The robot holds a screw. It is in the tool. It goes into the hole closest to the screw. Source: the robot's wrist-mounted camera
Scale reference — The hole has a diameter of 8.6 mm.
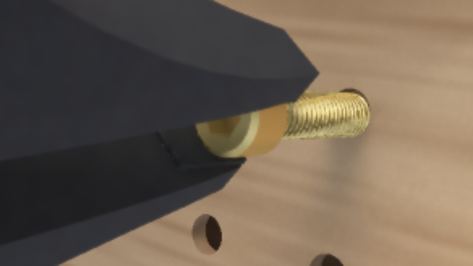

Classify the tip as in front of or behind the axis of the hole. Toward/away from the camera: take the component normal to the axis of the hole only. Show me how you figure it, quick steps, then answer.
Tip at (351, 115), hole at (349, 112)
Gap along the axis ≈ 0.1 mm
Pushed straight in, it lands at (352, 115)
Its miss has a component of 2.9 px toward the viewer
Scale that way ≈ 4.79 px/mm
Offset = 2.9 / 4.79 = 0.6 mm
=> in front

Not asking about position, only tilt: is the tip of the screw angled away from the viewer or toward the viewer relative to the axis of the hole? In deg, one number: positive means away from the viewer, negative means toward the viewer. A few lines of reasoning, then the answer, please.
If it were straight, the screw would be seen about 32° from end-on
It's seen about 32° from end-on
Its tail end leans 32 - 32 = 0°
=> 0

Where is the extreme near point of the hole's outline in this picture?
(370, 112)

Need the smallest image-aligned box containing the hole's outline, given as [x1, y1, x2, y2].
[329, 88, 370, 135]

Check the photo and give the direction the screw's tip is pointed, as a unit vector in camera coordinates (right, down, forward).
[0.64, 0.01, 0.77]

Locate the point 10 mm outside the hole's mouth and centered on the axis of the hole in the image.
(317, 111)

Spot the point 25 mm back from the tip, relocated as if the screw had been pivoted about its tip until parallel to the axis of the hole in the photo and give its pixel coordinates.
(265, 114)
